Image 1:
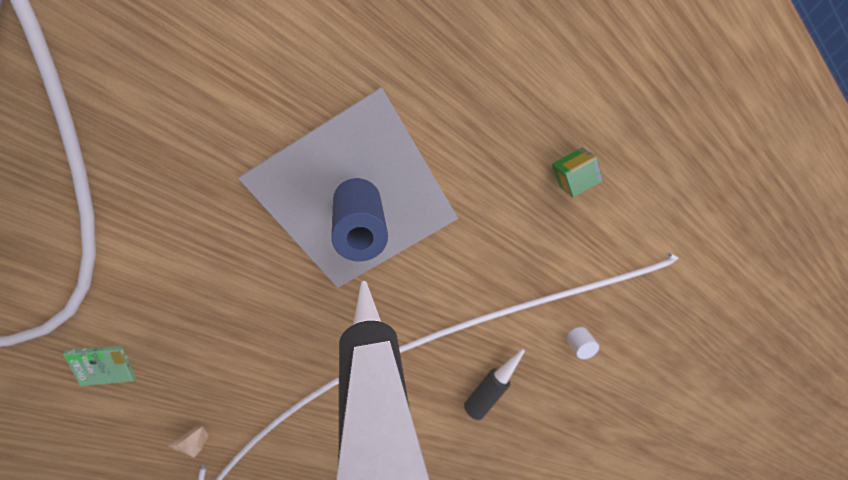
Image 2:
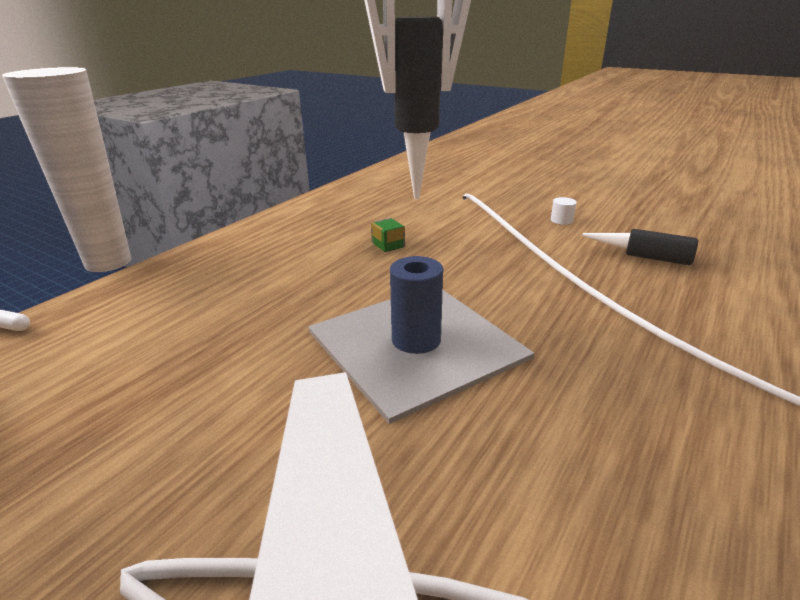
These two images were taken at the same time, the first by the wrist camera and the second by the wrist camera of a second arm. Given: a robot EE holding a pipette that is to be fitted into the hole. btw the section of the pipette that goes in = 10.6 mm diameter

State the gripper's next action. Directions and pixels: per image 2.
It's lined up and straight, so guide it straight in.
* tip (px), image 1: (363, 283)
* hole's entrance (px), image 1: (360, 238)
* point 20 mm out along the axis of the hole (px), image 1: (362, 265)
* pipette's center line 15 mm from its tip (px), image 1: (366, 311)
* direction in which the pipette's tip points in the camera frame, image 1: [-0.18, -0.50, 0.85]
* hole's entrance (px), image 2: (416, 267)
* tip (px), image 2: (416, 198)
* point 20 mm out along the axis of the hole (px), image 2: (416, 224)
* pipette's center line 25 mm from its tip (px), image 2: (417, 136)
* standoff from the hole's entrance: 32 mm
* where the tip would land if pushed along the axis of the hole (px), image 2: (416, 267)
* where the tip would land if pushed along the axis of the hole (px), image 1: (360, 238)

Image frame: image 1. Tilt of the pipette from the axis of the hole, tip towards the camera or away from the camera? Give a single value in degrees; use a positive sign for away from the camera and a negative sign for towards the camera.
0.0
